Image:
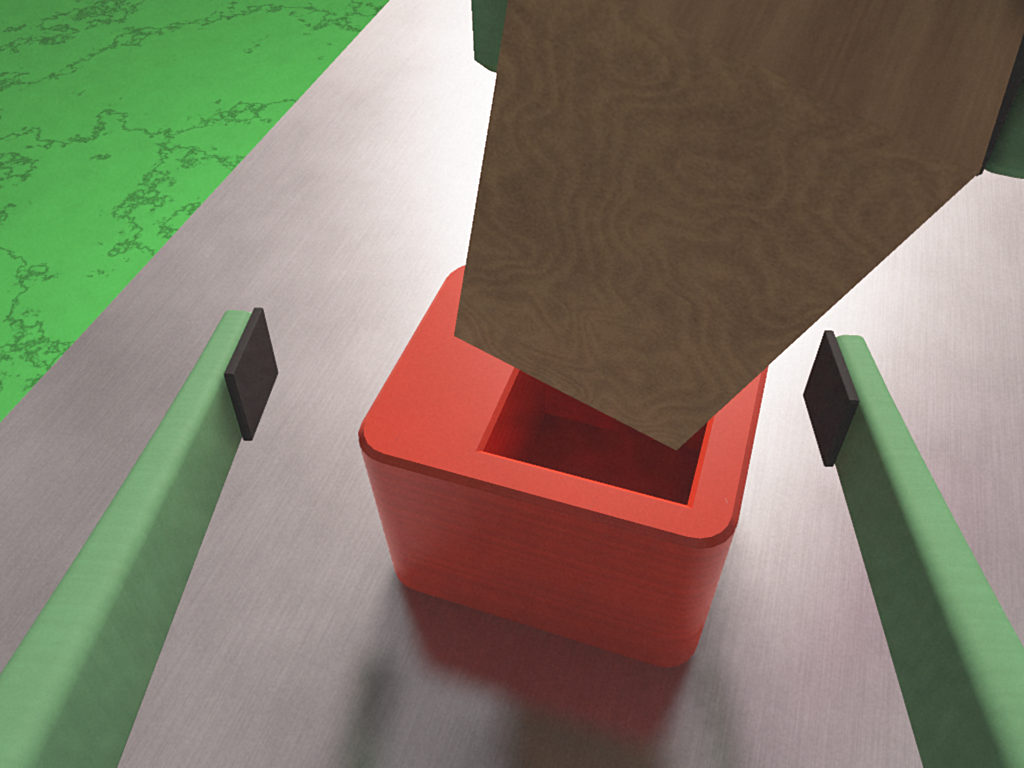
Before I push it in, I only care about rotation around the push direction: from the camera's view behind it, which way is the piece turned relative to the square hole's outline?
Clockwise

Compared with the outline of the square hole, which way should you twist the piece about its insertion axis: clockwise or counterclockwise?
Twist it counterclockwise.

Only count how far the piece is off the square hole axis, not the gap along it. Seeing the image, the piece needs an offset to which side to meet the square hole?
The right

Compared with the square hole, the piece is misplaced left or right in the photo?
Left

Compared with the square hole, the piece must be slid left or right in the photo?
Right

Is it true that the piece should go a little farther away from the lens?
Yes

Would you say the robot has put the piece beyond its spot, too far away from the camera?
No

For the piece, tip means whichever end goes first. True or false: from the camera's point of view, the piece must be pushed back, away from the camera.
True

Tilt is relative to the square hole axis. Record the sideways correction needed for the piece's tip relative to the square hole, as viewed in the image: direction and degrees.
Right, 12°

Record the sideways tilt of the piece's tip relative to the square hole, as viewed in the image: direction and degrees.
Left, 12°

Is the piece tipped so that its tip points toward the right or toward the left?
Its tip points toward the left.

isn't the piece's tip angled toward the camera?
no

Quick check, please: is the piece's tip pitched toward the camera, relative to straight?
No

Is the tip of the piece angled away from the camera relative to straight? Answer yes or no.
yes
